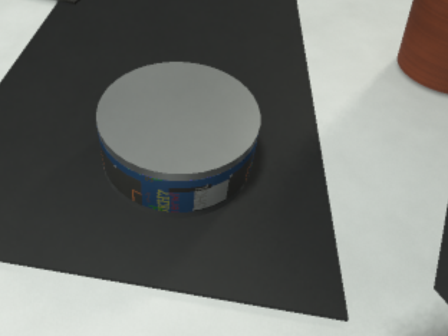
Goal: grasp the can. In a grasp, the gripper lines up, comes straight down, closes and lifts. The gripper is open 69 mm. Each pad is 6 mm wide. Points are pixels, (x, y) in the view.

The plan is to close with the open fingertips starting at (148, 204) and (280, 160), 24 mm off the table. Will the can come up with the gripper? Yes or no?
No
